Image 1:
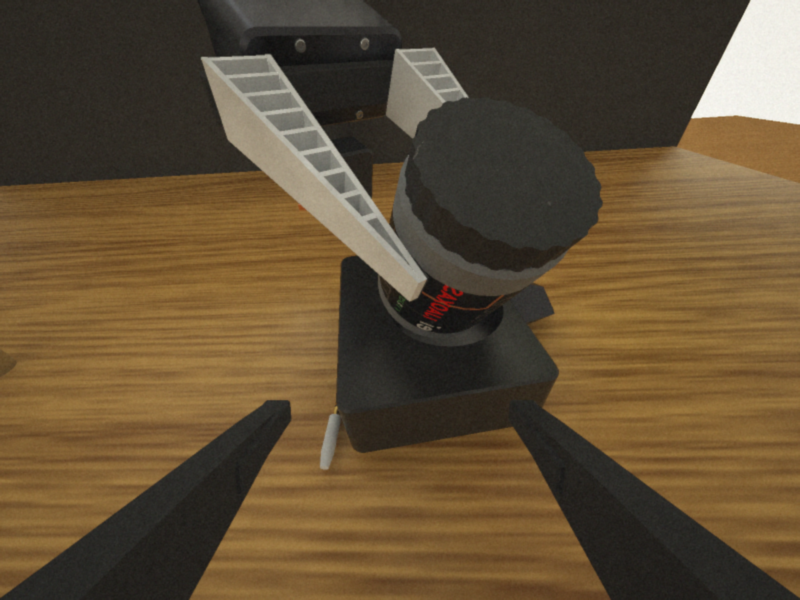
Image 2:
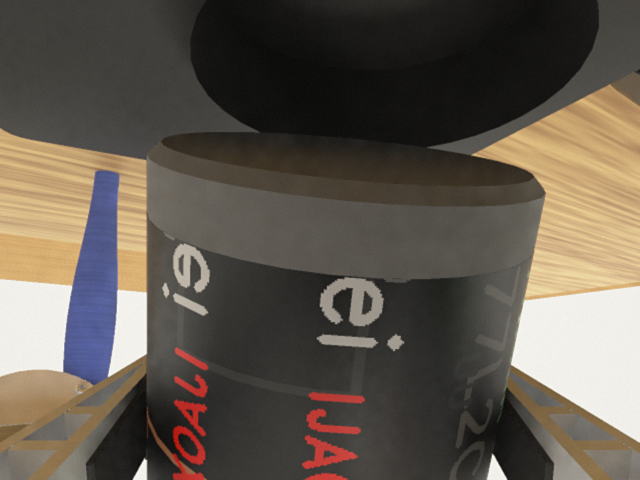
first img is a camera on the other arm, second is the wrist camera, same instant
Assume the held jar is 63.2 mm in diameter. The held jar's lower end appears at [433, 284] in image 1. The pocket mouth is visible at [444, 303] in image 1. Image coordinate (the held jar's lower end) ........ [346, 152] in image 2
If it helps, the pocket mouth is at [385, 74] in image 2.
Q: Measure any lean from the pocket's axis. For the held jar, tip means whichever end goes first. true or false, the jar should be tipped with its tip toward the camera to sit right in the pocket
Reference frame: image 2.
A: false
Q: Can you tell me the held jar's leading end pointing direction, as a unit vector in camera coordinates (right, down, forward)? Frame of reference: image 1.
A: [-0.17, 0.38, 0.91]
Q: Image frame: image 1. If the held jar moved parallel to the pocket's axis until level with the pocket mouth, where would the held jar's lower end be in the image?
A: [432, 306]
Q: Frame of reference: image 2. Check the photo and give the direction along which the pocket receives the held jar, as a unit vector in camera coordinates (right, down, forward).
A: [0.00, -0.97, 0.25]
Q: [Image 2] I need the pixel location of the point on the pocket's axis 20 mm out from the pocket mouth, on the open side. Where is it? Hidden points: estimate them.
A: [389, 179]
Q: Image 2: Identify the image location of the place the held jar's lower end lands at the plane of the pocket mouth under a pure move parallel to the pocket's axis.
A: [344, 66]
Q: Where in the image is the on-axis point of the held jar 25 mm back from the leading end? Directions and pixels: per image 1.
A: [447, 262]
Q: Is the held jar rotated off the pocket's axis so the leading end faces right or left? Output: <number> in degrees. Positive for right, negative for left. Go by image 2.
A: 8
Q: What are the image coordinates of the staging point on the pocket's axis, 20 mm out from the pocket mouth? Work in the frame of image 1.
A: [446, 276]
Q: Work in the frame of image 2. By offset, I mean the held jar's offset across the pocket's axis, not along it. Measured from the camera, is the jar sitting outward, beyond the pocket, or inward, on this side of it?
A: Inward
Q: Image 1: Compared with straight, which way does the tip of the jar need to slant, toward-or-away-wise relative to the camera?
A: Toward the camera
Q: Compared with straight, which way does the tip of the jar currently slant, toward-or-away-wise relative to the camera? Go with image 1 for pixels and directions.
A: Away from the camera
